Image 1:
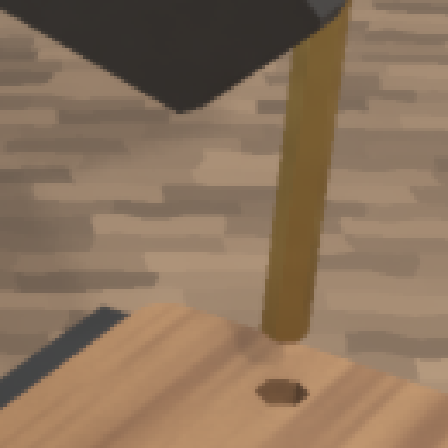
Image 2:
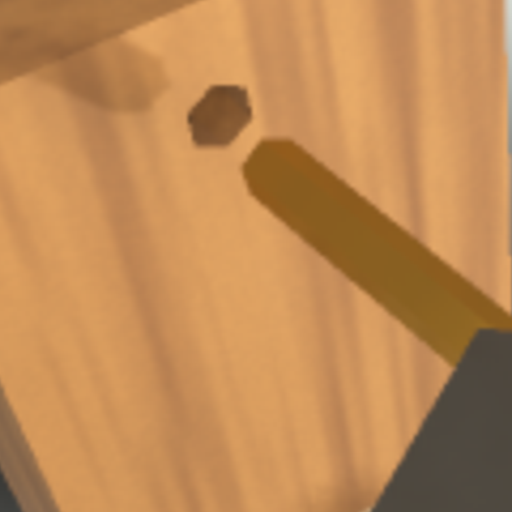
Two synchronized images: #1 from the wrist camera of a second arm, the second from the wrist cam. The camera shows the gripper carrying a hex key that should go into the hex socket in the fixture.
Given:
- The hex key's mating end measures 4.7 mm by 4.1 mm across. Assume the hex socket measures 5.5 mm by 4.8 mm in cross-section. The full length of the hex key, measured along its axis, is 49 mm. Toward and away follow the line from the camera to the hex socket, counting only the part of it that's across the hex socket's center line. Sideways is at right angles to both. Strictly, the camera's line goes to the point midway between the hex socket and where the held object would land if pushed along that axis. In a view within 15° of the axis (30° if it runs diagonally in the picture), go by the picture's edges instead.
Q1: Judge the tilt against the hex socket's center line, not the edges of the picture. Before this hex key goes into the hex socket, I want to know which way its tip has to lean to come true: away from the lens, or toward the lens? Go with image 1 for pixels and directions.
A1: Away from the lens
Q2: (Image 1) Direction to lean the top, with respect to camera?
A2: Toward the camera.
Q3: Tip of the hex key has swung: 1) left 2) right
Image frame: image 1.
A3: 1
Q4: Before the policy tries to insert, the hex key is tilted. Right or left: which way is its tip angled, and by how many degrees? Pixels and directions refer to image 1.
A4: Left, 3 degrees
